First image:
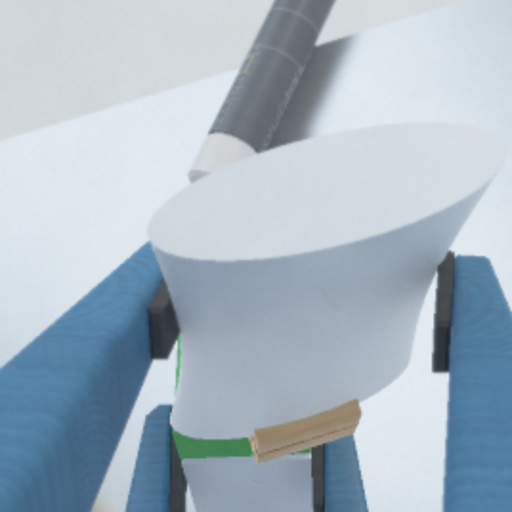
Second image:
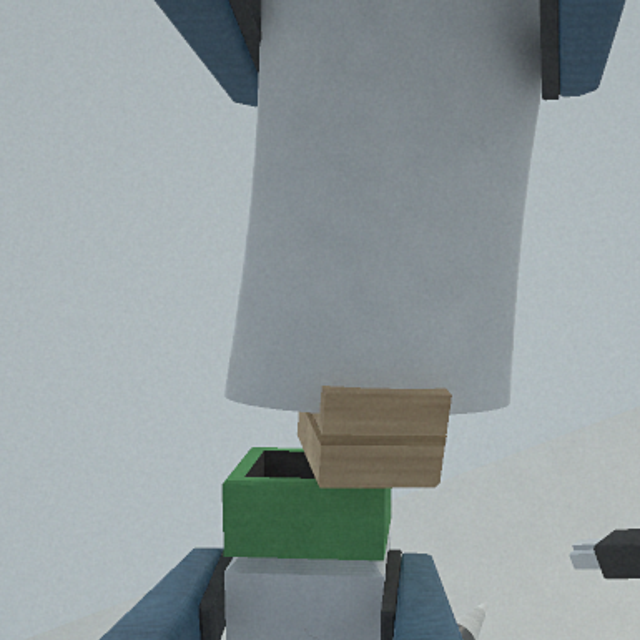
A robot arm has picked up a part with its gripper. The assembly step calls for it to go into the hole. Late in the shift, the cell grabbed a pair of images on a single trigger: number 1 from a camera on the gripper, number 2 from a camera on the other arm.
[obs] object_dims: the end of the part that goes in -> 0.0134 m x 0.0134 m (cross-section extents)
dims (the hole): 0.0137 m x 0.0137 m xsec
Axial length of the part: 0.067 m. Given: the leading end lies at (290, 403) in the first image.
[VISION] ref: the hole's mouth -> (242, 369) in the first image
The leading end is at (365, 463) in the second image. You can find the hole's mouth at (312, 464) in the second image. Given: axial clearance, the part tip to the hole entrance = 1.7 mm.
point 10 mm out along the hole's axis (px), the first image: (236, 334)
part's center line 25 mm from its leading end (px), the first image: (302, 344)
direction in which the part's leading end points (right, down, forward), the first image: [-0.18, 0.39, 0.90]
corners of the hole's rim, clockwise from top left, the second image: (263, 450), (374, 453), (367, 480), (244, 476)
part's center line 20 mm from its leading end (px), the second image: (383, 287)
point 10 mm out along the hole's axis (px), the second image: (312, 379)
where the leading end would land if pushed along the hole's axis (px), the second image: (365, 478)
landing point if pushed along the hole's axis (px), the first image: (291, 408)
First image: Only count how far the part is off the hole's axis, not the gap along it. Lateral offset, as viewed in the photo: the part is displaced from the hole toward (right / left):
Right
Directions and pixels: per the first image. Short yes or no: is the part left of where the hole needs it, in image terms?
No
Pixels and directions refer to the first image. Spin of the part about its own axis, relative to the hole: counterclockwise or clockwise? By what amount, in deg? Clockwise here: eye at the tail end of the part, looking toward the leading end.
17° counterclockwise
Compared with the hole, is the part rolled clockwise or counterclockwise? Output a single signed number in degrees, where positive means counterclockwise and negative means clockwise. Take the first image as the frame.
17
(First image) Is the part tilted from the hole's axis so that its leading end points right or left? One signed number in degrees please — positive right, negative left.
-4
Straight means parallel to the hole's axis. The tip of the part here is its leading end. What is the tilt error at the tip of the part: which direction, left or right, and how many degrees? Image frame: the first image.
Left, 4°
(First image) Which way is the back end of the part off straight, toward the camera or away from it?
Toward the camera, by 10°.
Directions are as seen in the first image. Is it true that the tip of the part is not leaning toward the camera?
Yes
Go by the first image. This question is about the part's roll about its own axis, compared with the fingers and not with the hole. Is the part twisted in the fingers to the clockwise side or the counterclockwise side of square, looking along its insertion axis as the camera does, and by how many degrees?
the counterclockwise side, 23 degrees
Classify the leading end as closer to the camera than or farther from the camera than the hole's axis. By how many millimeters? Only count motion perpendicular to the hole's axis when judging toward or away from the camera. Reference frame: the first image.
7 mm closer
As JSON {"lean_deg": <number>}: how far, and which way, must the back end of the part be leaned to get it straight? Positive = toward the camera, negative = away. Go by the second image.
{"lean_deg": -10}
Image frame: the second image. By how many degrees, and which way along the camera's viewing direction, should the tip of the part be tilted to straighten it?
10° toward the camera
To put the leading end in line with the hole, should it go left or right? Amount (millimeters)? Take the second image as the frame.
6 mm left
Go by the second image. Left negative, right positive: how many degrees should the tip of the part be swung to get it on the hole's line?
5°
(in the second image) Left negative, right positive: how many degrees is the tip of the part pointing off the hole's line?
-5°
